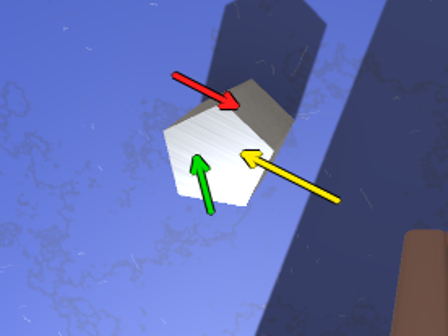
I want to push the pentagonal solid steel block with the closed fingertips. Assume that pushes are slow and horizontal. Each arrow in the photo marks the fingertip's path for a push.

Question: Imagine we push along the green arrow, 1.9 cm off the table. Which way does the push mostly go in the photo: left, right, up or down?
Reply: up

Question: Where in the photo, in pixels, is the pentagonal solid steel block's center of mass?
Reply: (232, 140)

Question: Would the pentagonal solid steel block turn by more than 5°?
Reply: Yes
